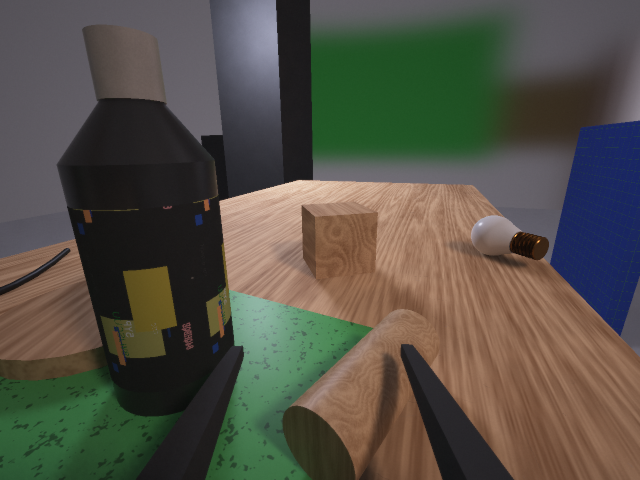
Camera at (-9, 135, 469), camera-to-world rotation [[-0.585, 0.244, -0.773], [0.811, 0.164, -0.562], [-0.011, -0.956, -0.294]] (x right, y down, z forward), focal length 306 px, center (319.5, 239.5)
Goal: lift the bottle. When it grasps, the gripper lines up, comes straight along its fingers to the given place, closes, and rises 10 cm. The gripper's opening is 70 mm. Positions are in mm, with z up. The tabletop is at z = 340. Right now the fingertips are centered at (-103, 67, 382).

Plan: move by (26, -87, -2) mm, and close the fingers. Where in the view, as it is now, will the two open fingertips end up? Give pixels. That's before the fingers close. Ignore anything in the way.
(98, 319) and (227, 318)

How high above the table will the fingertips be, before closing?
40 mm

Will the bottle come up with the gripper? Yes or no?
Yes
